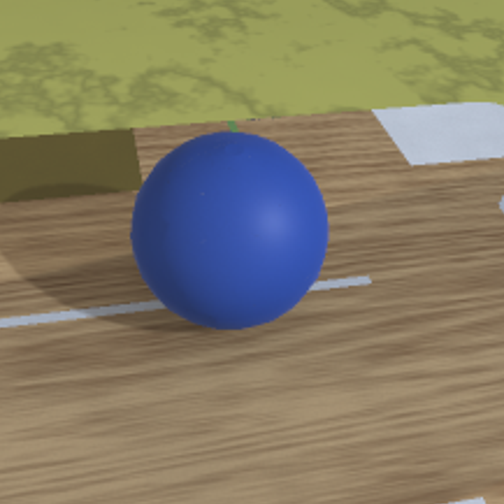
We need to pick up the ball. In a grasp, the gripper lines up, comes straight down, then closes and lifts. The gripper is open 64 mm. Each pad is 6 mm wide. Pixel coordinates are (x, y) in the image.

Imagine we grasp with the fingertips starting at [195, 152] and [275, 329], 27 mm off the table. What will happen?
It's held firmly, and lifts cleanly.
